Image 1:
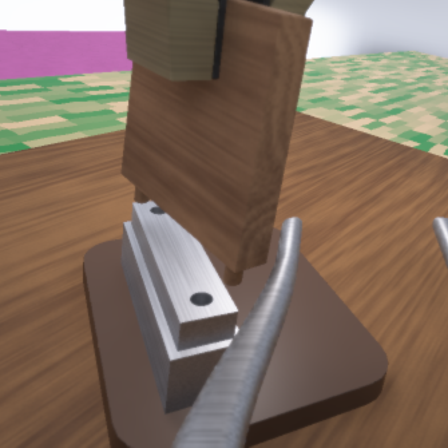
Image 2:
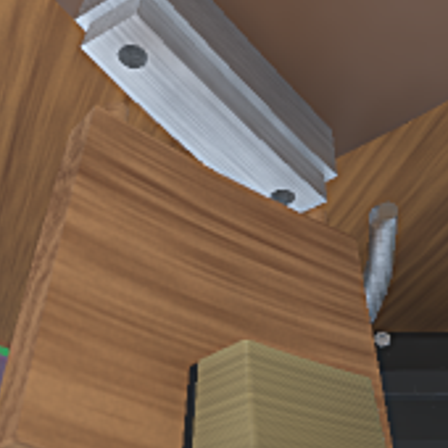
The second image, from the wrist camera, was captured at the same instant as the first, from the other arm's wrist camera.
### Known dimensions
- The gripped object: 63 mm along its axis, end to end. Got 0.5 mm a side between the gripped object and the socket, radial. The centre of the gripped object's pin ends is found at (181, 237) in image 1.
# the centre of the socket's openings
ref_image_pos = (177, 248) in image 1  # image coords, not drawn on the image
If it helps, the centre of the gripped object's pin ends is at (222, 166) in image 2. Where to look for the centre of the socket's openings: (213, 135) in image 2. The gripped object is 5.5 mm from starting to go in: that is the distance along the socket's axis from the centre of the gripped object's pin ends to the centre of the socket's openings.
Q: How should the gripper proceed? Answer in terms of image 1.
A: Tilt the gripped object's back end 2 degrees left, pivoting on its leading end. Roll it 15 degrees clockwise, as seen from its back end. Move the gripped object 0.8 mm left and 3.4 mm away from the camera. Then guide it straight in.
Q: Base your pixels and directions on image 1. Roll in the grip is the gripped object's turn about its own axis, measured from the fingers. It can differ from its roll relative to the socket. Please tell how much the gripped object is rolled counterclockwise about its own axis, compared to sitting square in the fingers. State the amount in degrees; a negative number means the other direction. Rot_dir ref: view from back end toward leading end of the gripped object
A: 1
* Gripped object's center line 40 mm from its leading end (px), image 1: (203, 90)
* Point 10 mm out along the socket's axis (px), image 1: (180, 215)
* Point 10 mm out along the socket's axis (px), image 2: (210, 173)
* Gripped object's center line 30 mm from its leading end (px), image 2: (220, 302)
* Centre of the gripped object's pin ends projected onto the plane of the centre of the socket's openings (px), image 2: (224, 146)
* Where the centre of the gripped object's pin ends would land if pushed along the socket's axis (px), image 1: (180, 255)
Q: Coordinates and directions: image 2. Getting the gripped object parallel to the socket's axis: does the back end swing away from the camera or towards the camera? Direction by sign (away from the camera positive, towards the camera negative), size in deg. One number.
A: 1
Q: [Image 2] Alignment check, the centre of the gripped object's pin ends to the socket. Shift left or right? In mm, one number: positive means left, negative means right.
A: 2.2
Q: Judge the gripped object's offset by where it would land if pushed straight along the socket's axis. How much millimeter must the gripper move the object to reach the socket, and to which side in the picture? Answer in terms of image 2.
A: 2.2 mm to the left
